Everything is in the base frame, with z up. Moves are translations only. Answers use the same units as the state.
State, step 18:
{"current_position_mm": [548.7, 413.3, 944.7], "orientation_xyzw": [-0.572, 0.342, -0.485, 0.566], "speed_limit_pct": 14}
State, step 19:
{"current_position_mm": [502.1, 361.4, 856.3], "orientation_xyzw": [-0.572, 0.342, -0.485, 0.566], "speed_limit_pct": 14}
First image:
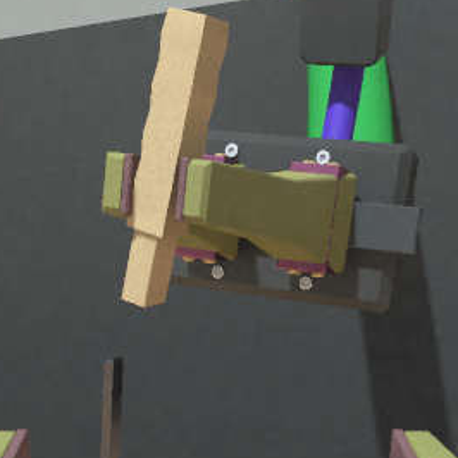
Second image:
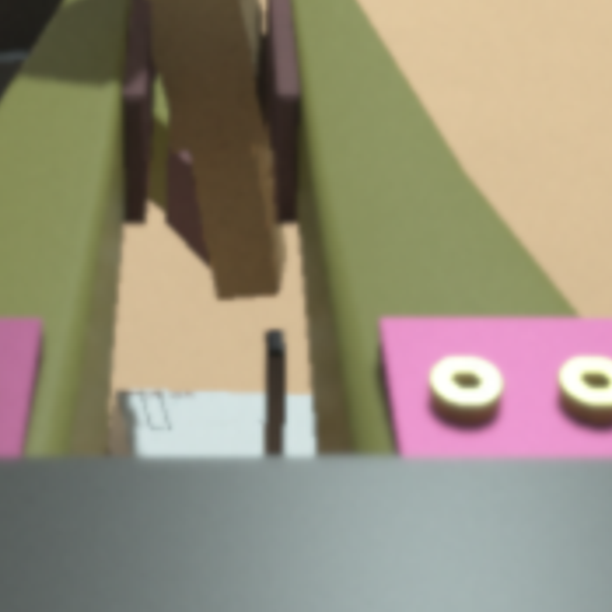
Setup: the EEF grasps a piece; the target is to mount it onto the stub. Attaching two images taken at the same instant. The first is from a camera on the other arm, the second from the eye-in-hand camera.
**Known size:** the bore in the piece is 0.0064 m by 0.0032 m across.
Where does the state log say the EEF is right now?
[502.1, 361.4, 856.3]
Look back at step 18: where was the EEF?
[548.7, 413.3, 944.7]
